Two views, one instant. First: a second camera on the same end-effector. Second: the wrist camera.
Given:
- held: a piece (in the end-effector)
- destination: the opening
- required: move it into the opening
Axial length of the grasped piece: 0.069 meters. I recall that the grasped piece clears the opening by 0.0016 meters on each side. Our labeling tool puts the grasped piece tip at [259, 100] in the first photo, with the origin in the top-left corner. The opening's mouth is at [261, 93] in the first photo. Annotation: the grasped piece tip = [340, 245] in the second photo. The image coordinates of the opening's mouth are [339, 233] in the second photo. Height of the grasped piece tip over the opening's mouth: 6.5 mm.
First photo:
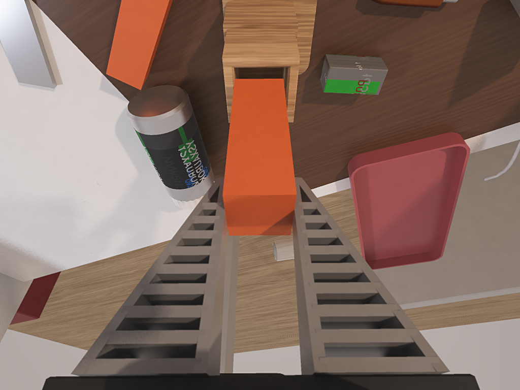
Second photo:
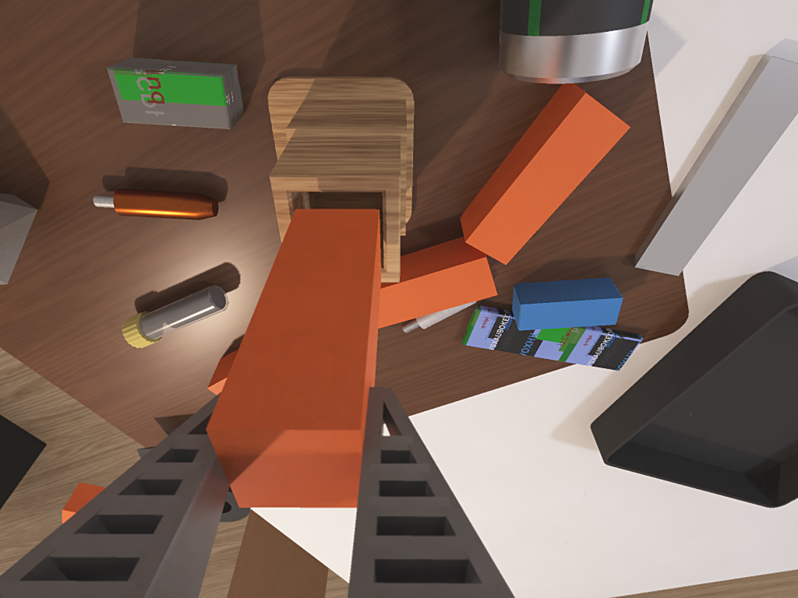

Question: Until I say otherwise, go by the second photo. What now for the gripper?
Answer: It's lined up and straight, so guide it straight in.
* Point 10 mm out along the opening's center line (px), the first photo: [261, 104]
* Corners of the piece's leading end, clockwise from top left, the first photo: [234, 78], [283, 78], [280, 120], [237, 120]
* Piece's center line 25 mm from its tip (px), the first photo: [259, 132]
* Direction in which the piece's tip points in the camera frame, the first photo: [-0.01, -0.76, 0.65]
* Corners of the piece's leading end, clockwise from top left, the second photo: [295, 208], [379, 209], [381, 277], [306, 277]
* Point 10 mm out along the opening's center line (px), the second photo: [335, 252]
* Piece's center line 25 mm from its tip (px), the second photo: [329, 300]
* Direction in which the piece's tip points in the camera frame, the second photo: [0.00, -0.61, 0.79]
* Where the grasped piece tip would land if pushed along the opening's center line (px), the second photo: [343, 233]
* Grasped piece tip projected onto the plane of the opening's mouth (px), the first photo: [259, 93]
